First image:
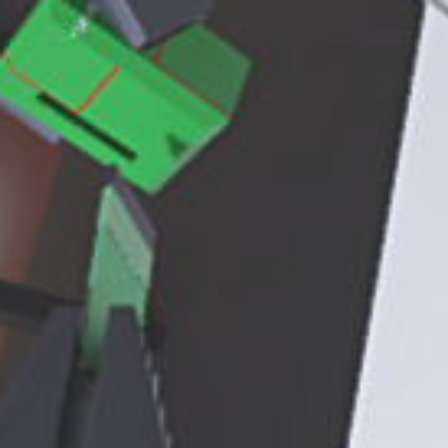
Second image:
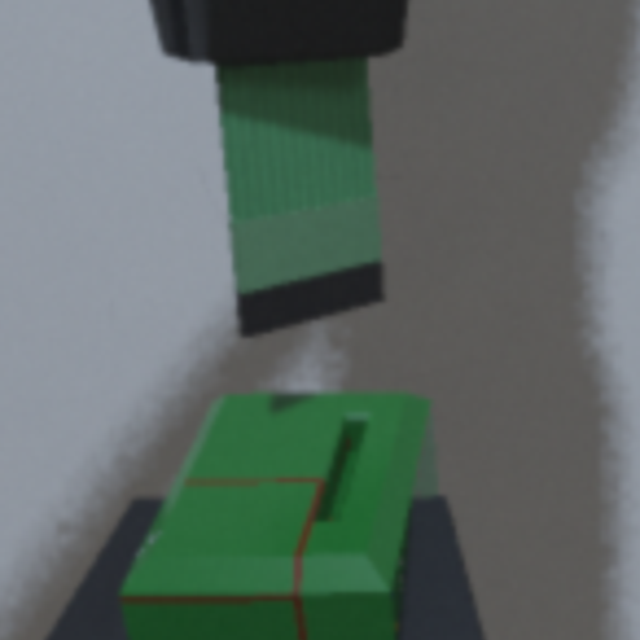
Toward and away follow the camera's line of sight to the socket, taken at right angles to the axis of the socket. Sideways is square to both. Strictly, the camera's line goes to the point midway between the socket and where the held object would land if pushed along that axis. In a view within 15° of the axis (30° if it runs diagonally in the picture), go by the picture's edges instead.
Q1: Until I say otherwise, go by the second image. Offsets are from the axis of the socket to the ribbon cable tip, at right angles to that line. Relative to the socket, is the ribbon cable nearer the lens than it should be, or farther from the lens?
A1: Farther

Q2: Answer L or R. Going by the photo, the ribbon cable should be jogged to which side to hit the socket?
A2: R

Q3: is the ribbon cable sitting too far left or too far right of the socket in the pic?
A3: too far left

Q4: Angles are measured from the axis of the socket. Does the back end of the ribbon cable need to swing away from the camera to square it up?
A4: No

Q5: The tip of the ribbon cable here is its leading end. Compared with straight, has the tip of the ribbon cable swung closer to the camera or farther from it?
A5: closer

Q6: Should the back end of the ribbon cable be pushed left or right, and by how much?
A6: Left, 2°

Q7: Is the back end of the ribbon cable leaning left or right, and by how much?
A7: Right, 2°
